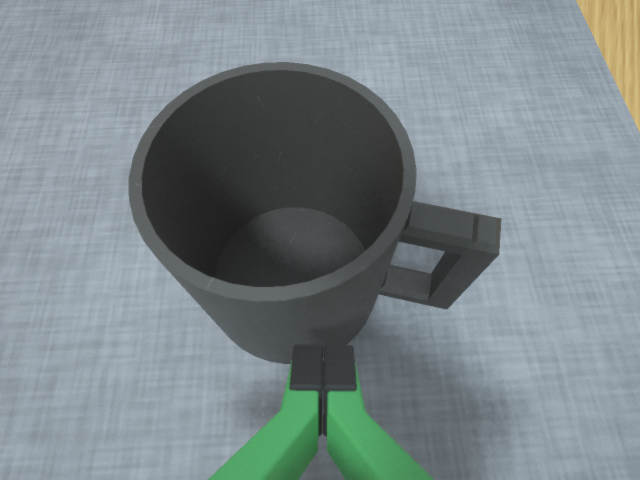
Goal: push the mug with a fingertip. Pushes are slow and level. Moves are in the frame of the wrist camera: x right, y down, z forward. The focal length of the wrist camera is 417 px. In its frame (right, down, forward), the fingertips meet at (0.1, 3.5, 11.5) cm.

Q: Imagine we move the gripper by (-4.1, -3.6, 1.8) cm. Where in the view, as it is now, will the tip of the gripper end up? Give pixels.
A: (192, 237)

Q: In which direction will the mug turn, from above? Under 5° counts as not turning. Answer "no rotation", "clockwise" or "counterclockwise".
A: clockwise
